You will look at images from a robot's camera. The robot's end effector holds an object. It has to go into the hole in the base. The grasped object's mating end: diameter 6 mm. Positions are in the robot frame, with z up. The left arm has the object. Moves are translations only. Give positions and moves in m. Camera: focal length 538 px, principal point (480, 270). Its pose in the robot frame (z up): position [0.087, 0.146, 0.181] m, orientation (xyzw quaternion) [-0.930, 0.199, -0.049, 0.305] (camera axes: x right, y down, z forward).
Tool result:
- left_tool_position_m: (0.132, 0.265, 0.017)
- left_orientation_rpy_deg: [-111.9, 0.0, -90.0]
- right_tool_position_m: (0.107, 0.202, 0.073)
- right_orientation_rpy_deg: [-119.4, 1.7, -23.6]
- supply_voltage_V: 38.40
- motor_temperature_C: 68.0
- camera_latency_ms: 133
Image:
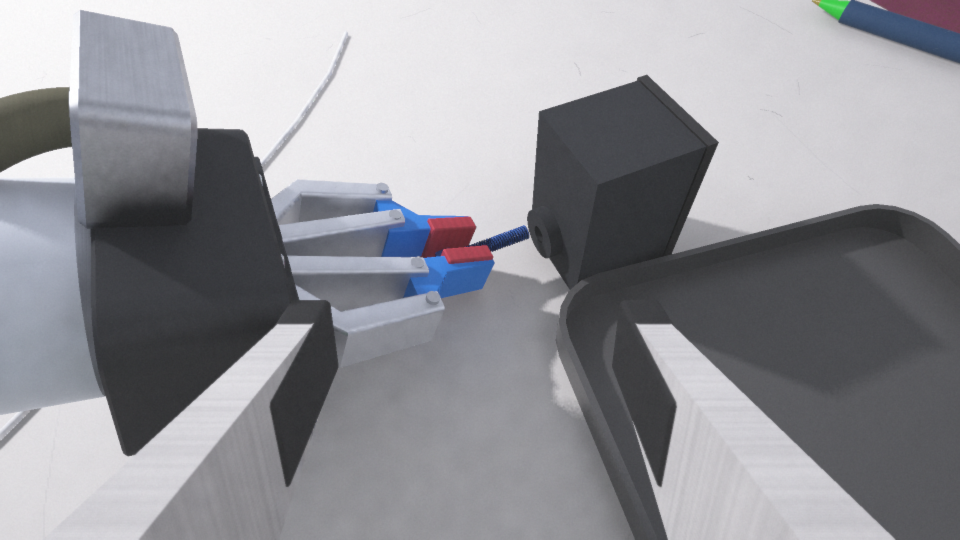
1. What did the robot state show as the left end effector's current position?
(0.132, 0.265, 0.017)

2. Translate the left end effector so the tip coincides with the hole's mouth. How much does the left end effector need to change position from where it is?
(0.004, -0.003, -0.001)
